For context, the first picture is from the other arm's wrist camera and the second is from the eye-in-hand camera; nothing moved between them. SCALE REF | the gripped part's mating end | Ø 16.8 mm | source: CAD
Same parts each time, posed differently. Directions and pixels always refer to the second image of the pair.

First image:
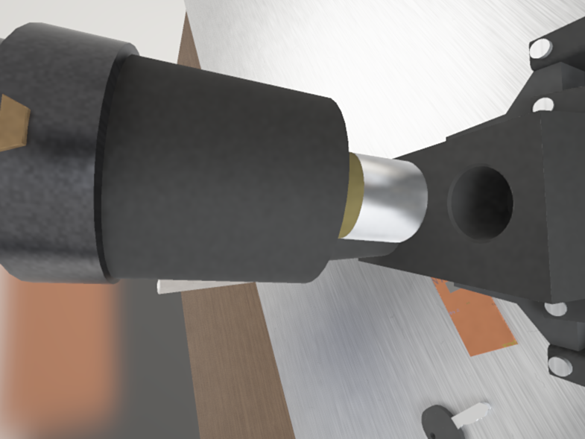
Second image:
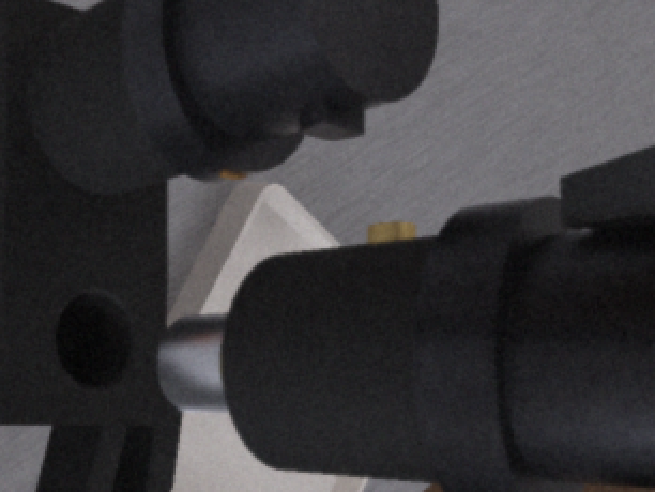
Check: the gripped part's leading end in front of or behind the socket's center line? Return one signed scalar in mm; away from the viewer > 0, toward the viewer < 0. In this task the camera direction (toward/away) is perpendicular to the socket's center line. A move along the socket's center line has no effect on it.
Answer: 0.2
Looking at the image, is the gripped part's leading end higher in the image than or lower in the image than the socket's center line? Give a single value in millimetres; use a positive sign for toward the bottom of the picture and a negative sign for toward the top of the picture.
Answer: 5.7
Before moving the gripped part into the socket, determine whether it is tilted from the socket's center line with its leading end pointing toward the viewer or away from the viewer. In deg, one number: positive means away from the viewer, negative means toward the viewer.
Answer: -7
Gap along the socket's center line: 25.8 mm

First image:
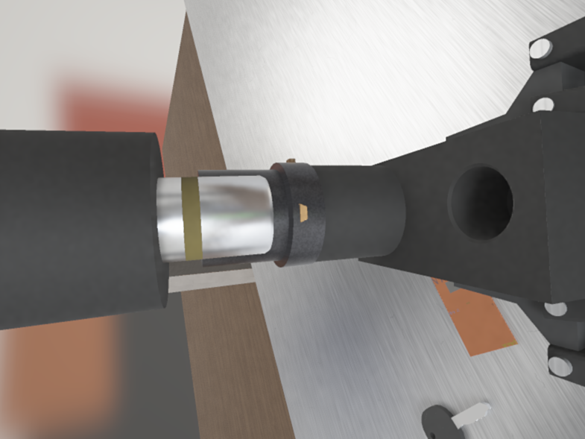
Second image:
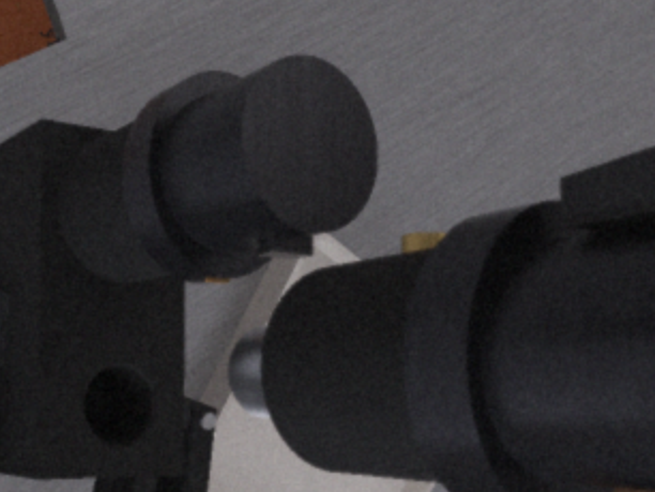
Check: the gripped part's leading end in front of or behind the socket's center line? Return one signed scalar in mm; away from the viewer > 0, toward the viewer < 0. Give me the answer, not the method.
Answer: -0.1
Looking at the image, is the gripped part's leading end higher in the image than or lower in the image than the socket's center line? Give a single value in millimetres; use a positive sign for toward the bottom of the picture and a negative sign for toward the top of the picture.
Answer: -6.3
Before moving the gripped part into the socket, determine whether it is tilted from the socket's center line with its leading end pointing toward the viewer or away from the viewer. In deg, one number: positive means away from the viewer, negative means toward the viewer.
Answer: 1
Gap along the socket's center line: 52.1 mm

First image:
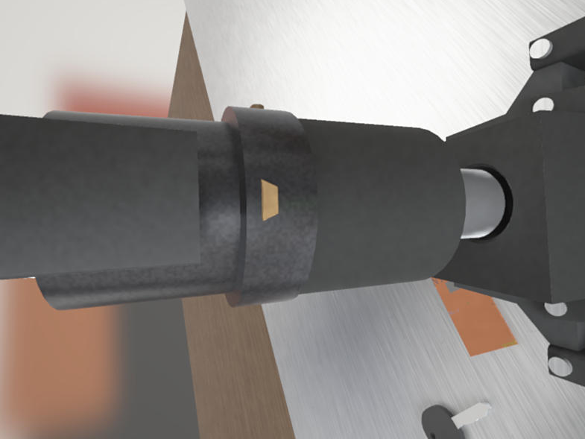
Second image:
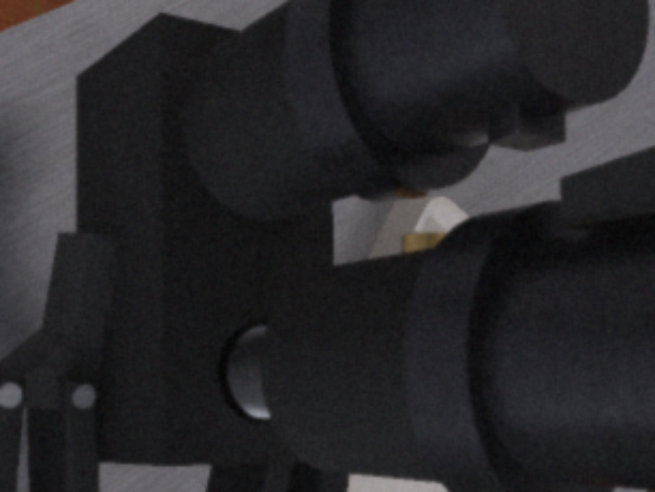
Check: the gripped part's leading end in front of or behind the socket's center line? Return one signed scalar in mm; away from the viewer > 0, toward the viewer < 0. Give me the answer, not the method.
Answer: 0.1
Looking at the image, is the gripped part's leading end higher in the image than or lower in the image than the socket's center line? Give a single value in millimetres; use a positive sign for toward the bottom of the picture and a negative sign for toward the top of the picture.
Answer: -0.1
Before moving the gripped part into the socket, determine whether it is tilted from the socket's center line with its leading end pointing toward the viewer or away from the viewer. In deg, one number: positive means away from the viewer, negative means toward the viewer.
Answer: -1
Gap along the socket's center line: 0.4 mm

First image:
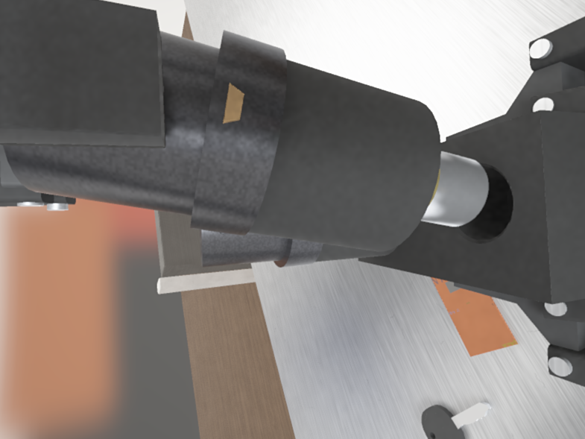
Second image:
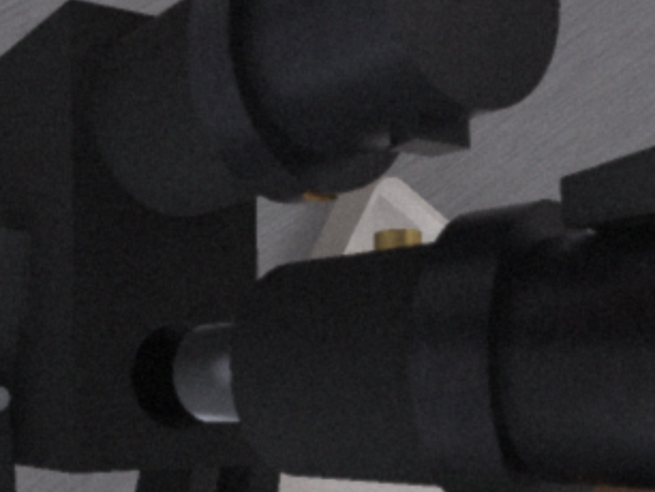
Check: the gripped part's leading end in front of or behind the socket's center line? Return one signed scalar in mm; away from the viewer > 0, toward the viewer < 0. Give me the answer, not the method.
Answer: 2.7
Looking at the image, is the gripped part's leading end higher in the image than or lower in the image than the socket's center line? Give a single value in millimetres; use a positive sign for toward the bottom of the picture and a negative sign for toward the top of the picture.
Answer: -0.2
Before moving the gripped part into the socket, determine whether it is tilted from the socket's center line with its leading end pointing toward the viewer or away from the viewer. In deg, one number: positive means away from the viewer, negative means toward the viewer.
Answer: -12
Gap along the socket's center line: 4.5 mm

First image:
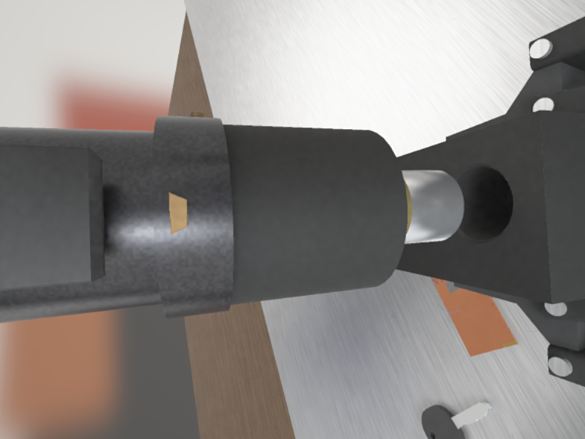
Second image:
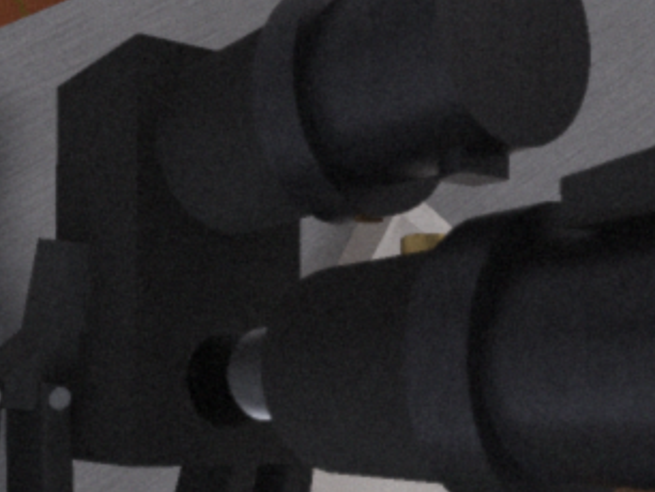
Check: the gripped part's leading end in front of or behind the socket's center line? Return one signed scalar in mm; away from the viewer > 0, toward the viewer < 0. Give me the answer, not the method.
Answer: 0.0
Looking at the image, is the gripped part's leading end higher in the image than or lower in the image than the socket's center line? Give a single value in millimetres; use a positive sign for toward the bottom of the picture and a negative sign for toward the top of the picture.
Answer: -0.8
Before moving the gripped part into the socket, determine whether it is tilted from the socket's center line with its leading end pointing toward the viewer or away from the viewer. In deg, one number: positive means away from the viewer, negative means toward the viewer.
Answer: 0
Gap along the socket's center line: 11.0 mm

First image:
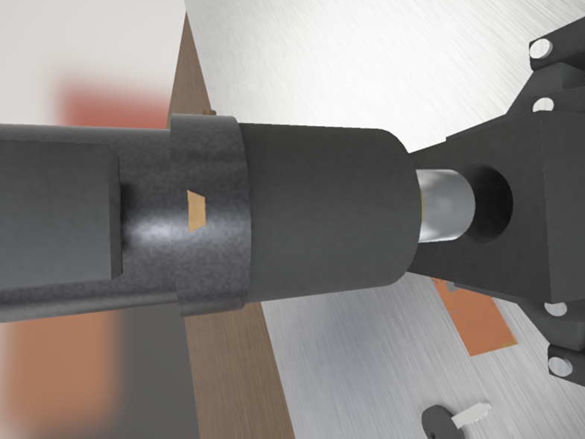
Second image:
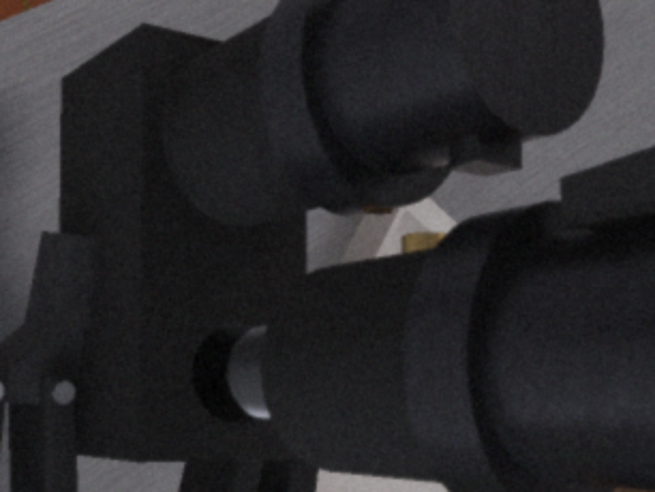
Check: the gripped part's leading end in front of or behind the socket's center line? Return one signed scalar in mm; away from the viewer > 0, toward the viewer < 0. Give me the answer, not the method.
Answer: 0.0
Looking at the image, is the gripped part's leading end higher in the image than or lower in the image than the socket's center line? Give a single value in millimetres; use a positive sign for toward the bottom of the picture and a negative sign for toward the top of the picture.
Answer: 0.0
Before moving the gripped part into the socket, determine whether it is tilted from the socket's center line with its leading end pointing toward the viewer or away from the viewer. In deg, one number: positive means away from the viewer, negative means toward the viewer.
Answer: 0
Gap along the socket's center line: 8.8 mm
